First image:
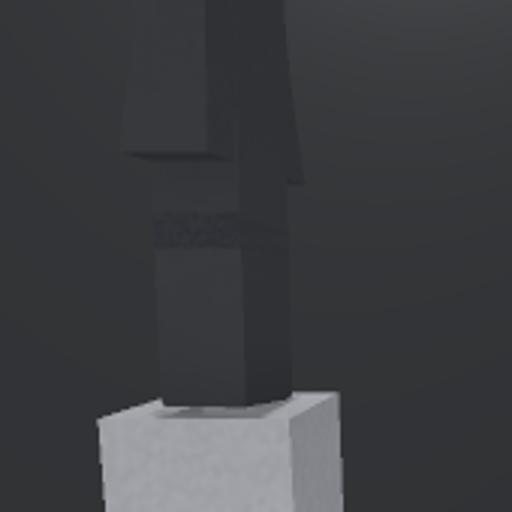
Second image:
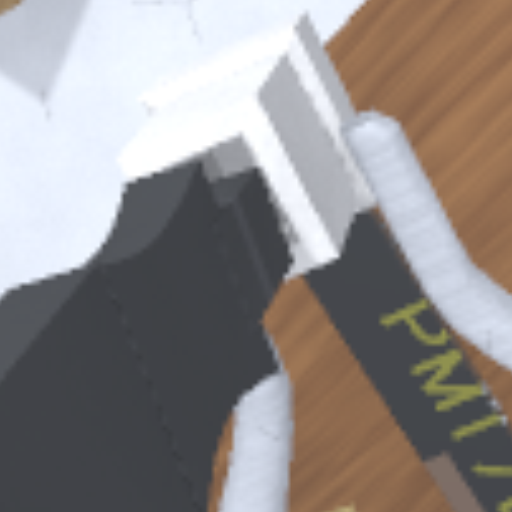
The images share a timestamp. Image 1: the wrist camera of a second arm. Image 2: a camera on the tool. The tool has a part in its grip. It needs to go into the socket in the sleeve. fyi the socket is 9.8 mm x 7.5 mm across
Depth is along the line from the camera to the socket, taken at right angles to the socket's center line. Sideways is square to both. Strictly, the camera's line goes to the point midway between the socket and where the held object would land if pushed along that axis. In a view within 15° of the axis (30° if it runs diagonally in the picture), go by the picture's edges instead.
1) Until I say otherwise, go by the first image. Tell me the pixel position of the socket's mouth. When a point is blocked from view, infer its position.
x=229, y=404
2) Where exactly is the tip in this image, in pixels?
x=229, y=402
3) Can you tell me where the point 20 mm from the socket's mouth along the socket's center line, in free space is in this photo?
x=213, y=132
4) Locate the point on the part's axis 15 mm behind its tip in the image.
x=222, y=197
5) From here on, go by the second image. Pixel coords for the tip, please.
x=242, y=223
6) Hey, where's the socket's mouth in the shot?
x=228, y=208
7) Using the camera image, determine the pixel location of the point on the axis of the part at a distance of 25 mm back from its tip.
x=182, y=309
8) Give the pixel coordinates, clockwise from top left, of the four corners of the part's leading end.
x=192, y=188, x=259, y=168, x=292, y=257, x=226, y=278
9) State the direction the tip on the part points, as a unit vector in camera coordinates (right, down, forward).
[0.01, -0.30, 0.95]
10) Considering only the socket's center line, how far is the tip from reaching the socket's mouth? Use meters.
0.000 m
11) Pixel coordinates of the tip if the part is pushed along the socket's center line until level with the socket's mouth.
x=243, y=222
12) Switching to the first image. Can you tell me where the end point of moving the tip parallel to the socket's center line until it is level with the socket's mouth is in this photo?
x=230, y=407
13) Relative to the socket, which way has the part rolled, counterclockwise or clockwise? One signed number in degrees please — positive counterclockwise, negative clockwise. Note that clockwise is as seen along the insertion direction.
-7
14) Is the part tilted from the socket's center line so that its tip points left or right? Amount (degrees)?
1° left
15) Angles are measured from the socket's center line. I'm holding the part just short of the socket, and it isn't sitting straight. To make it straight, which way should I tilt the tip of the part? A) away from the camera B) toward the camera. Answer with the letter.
A
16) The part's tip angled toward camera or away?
toward
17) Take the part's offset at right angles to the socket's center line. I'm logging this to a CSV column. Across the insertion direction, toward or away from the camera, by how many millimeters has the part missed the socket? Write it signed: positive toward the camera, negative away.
2
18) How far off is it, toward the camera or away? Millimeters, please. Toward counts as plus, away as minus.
+2 mm
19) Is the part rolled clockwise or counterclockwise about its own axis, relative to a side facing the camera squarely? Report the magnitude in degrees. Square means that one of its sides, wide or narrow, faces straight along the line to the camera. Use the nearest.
25° clockwise
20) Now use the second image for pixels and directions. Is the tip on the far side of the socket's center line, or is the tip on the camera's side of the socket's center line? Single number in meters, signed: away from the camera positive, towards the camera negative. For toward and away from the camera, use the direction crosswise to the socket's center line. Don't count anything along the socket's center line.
0.000
